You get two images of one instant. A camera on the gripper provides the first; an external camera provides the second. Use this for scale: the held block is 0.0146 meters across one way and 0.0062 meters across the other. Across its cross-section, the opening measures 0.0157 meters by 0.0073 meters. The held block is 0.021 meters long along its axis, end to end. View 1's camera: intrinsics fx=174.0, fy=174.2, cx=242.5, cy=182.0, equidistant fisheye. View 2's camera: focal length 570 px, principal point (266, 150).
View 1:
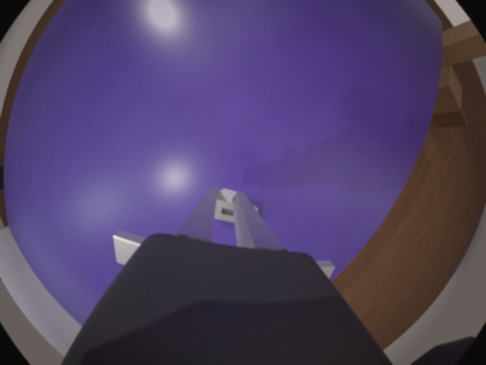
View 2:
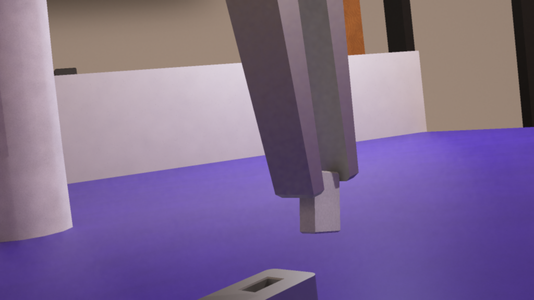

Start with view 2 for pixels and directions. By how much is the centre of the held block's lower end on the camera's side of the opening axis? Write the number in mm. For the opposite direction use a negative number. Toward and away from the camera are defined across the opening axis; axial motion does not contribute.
17
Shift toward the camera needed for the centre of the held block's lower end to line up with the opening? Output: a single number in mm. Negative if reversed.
-17
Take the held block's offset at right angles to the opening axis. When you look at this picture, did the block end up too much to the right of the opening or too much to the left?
right
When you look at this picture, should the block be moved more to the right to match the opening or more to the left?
left
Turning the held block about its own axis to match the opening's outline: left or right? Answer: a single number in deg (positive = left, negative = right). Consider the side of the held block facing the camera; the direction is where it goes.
0.0
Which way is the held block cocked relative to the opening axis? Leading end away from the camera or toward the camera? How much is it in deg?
toward, 8.9°
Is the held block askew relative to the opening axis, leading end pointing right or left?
left
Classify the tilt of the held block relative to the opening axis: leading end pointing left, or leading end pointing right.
left
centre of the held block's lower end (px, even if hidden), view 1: (230, 193)
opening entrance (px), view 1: (228, 212)
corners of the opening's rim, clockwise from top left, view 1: (222, 208), (235, 210), (234, 216), (221, 213)
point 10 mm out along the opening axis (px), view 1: (227, 215)
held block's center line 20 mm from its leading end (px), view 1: (224, 197)
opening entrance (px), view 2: (261, 284)
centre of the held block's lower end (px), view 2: (320, 232)
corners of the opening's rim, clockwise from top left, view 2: (239, 289), (267, 277), (282, 278), (254, 291)
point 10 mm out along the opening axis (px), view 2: (258, 257)
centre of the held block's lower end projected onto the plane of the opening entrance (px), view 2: (327, 290)
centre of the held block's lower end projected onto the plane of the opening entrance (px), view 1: (231, 188)
